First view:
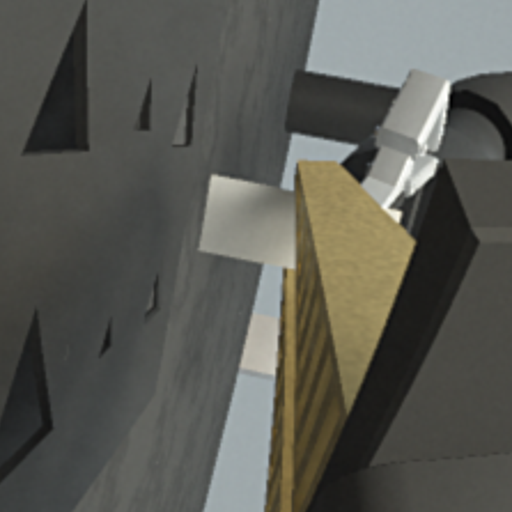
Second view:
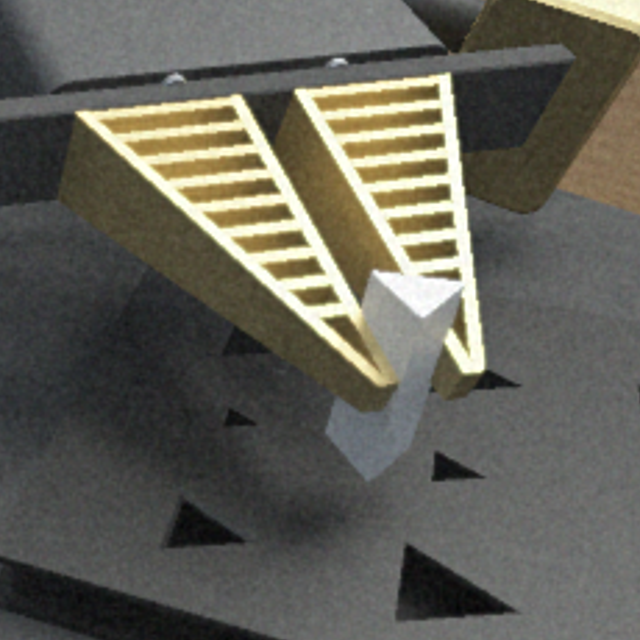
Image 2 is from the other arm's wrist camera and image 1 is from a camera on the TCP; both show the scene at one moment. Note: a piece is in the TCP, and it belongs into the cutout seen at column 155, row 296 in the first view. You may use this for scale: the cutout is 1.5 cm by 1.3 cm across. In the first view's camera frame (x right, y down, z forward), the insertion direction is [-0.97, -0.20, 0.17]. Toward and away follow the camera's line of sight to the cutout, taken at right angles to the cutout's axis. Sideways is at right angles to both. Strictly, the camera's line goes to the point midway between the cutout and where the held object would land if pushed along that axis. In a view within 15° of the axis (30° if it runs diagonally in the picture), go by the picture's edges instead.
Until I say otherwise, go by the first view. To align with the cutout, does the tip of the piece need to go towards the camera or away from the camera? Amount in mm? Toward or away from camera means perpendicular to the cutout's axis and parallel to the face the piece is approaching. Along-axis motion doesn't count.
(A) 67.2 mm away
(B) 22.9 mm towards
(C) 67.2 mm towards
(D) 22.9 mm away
D

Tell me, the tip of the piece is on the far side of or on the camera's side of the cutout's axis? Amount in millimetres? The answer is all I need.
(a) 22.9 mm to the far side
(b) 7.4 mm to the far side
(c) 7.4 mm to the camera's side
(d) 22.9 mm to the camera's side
d

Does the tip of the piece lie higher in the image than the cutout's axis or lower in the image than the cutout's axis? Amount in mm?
19.4 mm higher

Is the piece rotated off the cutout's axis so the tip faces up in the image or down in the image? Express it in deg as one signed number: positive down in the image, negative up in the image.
1

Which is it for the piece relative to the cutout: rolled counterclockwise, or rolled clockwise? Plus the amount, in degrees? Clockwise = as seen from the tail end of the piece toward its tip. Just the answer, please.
37° counterclockwise

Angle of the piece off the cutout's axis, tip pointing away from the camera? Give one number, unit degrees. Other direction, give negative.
-3

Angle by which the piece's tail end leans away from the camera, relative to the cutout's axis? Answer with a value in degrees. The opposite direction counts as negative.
3
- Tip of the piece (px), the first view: [208, 208]
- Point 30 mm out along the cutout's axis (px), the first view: [291, 326]
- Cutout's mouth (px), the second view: [199, 526]
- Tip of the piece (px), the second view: [367, 453]
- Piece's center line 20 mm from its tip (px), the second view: [397, 361]
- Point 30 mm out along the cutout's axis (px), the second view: [229, 386]
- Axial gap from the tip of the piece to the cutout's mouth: 10.5 mm
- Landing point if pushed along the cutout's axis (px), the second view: [353, 499]
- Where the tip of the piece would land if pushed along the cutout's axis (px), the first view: [153, 196]
